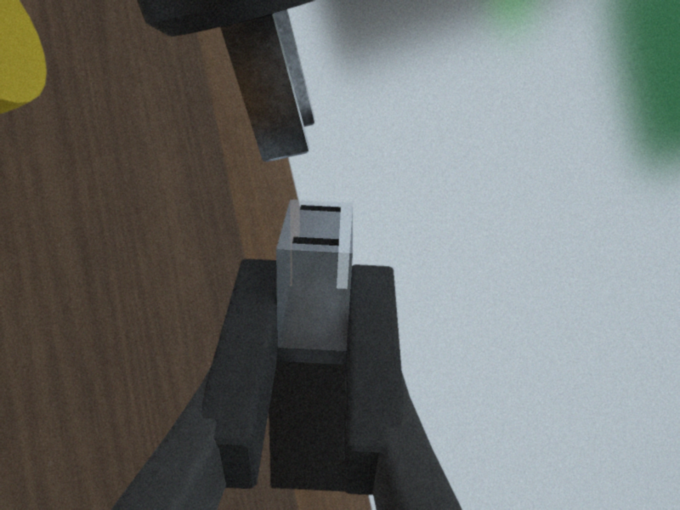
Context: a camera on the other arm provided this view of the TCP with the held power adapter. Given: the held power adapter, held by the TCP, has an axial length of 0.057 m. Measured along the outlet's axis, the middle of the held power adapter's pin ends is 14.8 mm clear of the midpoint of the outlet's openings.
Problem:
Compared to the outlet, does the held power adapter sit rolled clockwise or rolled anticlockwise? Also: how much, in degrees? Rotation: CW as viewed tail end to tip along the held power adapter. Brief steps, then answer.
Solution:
Across its tip, its midline runs from [270, 145] to [312, 136]
Matched to the outlet, that would run from [270, 145] to [312, 136]
So it's rolled about 0°
Answer: 0°
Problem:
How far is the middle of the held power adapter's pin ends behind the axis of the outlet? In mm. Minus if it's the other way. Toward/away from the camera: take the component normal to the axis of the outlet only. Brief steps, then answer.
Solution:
Tip at [291, 141], outlet at [318, 223]
Gap along the axis ≈ 14.8 mm
Pushed straight in, it lands at [291, 233]
Its miss has a component of 10.5 px toward the viewer
Scale that way ≈ 2.7 px/mm
Offset = 10.5 / 2.7 = 3.9 mm
Answer: -3.9
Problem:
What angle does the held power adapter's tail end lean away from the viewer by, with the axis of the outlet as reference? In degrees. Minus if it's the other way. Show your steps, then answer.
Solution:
If it were straight, the held power adapter would be seen about 74° from end-on
It's seen about 74° from end-on
Its tail end leans 74 - 74 = 0°
Answer: 0
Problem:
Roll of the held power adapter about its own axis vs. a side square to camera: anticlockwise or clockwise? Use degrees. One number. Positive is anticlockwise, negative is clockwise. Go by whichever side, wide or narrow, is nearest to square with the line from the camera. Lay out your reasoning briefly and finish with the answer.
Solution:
Across its tip, its midline runs from [270, 145] to [312, 136]
Square to the camera, that would run from [270, 147] to [312, 135]
So it's rolled about 11° clockwise
Answer: -11
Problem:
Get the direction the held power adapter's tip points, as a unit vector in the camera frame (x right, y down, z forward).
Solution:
[0.22, 0.84, 0.50]
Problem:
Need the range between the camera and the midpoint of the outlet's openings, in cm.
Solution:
8.4 cm
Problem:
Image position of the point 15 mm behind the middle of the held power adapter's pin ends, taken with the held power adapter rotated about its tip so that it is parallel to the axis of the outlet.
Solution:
[292, 27]
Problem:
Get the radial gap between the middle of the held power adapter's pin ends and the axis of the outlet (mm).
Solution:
5.8 mm
